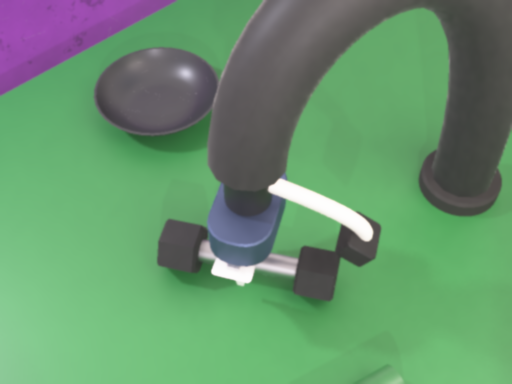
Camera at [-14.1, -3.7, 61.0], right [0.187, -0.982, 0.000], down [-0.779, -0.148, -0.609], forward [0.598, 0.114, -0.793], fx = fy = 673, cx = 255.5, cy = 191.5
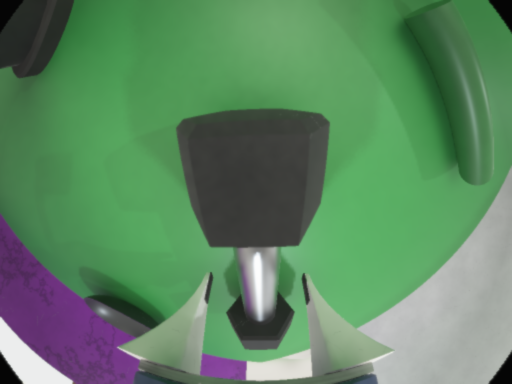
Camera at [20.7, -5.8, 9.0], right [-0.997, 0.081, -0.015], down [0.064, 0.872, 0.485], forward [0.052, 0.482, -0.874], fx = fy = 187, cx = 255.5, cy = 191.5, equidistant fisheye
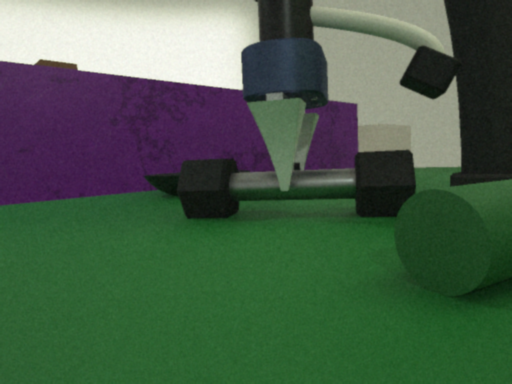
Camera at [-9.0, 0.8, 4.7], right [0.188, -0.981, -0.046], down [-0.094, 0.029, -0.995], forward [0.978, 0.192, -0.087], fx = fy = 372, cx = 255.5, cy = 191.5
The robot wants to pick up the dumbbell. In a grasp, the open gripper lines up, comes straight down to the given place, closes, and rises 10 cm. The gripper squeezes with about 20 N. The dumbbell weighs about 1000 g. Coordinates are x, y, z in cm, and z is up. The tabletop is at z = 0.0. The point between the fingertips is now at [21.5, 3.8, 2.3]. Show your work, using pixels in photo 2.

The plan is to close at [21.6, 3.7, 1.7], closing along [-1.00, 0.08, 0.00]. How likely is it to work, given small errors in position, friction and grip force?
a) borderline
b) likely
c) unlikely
Open fingertips: [211, 267] and [298, 268]
Their height above the table: 1.7 cm
Way in: clear.
The fingers overlap it by 1.9 cm from their tips.
Width at the pads: 2.4 cm
Once gripped, the pads press on it head-on.
Weight: about 1000 g
Center of mass: [258, 278], 0.1 cm horizontally from the middle of where it's gripped
The pads can hold that.
Answer: b
